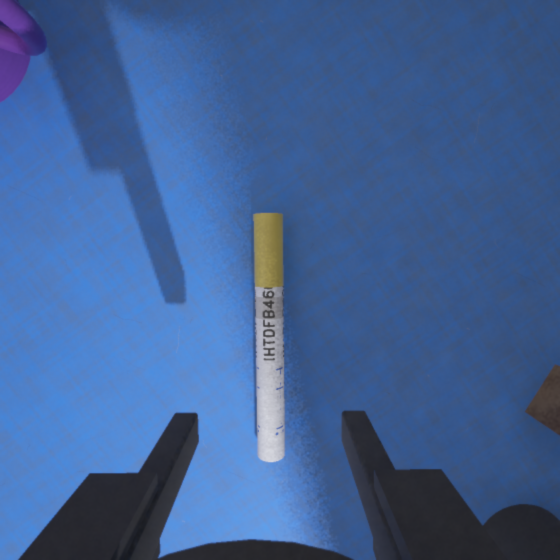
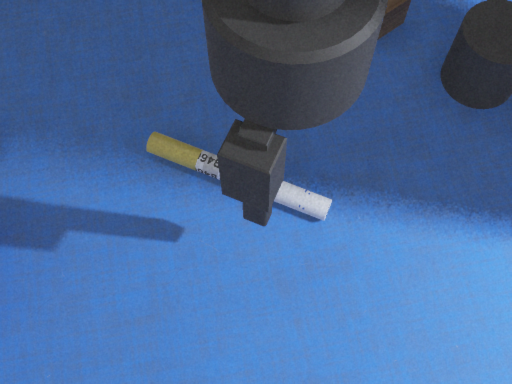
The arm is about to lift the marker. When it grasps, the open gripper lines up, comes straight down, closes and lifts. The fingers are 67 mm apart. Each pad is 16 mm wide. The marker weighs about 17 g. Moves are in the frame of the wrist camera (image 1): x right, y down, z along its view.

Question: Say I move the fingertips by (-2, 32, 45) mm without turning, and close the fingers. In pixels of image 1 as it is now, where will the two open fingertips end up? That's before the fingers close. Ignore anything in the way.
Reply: (212, 450) and (325, 449)

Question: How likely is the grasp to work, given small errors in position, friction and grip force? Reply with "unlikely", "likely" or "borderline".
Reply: likely
